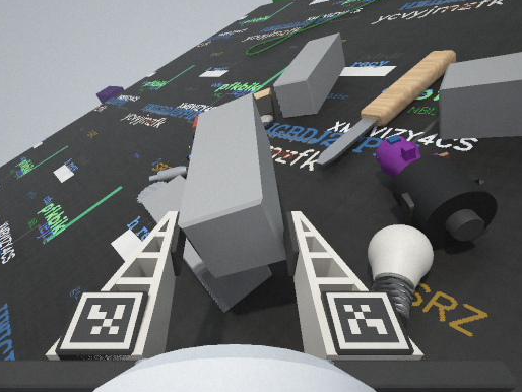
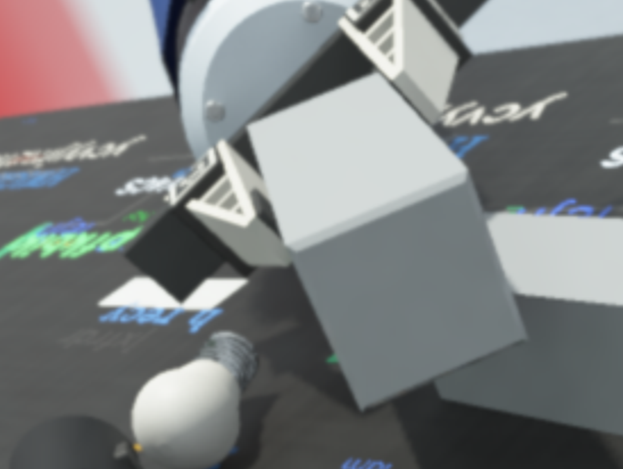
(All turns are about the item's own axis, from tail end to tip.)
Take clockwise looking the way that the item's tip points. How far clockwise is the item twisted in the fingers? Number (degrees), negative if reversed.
-22
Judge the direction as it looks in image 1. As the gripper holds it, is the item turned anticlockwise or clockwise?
Anticlockwise
